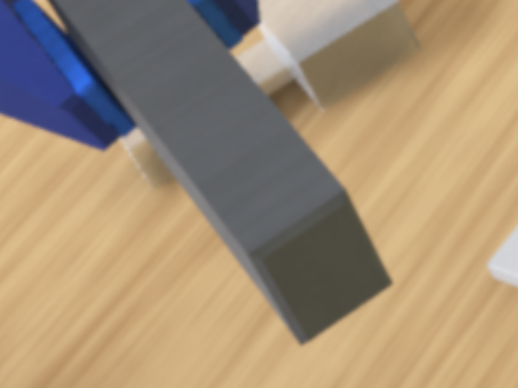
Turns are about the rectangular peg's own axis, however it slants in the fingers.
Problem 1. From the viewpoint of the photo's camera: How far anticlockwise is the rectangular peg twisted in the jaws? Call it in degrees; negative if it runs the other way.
-9

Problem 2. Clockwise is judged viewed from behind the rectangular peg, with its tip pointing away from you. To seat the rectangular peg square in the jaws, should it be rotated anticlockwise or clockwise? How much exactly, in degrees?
Clockwise, 9 degrees

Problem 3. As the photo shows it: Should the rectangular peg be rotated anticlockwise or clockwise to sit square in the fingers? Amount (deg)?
Anticlockwise, 9 degrees
